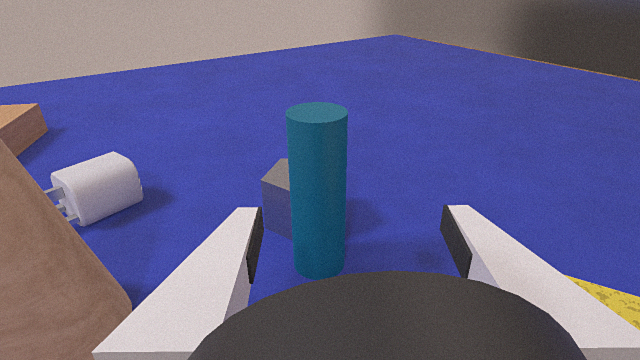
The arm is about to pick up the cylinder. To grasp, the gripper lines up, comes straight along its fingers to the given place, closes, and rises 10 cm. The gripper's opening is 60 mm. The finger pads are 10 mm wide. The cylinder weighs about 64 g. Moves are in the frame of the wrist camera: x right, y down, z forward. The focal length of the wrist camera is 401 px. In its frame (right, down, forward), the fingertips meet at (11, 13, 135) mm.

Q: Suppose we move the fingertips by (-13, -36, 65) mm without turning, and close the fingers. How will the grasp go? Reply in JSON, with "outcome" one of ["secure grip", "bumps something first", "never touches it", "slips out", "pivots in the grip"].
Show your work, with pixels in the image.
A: Open fingertips: (255, 134) and (375, 133)
Their height above the table: 85 mm
Way in: clear.
The fingers overlap it by 12 mm from their tips.
Width at the pads: 29 mm
Once gripped, the pads press on it about 10° from head-on.
Weight: about 64 g
Center of mass: (318, 195)
The pads can hold that.
Answer: {"outcome": "secure grip"}

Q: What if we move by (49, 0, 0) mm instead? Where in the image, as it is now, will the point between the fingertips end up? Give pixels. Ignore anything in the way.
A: (497, 218)

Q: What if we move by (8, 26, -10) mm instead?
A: (381, 304)

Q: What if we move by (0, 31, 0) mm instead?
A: (352, 308)

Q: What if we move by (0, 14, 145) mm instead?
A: (335, 218)
